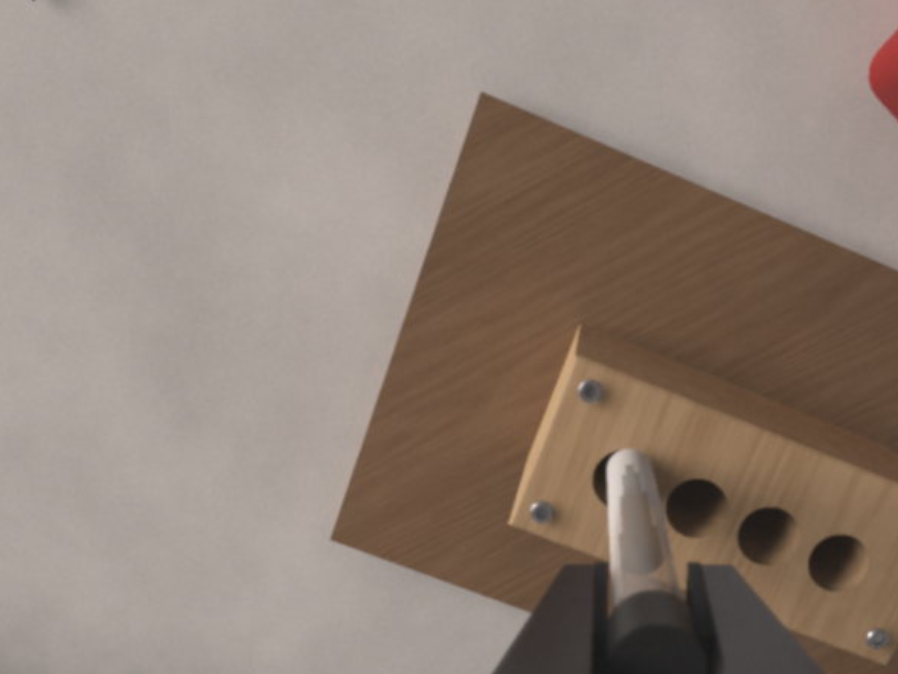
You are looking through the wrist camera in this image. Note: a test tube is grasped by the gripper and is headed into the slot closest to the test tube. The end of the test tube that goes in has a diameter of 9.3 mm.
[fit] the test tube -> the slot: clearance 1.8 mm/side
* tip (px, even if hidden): (629, 469)
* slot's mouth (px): (623, 480)
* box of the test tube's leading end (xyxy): [608, 449, 650, 489]
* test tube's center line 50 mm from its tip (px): (641, 554)
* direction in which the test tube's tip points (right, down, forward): [-0.02, -0.28, 0.96]
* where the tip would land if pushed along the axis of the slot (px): (629, 469)
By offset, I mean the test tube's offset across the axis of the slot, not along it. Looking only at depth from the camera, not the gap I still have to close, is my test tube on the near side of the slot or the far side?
It's on the near side.
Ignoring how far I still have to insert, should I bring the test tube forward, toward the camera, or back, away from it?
I should bring it back.
